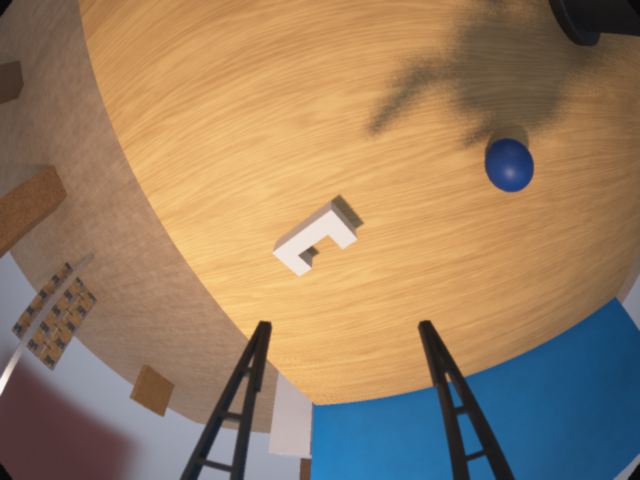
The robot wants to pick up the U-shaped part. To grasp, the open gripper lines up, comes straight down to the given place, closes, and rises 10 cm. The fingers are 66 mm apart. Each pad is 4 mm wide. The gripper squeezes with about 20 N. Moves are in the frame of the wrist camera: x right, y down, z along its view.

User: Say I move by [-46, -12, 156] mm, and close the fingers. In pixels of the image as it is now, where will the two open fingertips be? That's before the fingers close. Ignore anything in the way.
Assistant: [258, 263] and [318, 264]

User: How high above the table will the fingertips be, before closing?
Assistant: 4 mm

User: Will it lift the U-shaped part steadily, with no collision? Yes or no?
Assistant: No

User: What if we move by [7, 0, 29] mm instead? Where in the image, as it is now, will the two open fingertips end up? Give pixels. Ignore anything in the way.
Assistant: [294, 307] and [410, 306]

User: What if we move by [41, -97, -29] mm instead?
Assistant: [375, 73] and [515, 105]
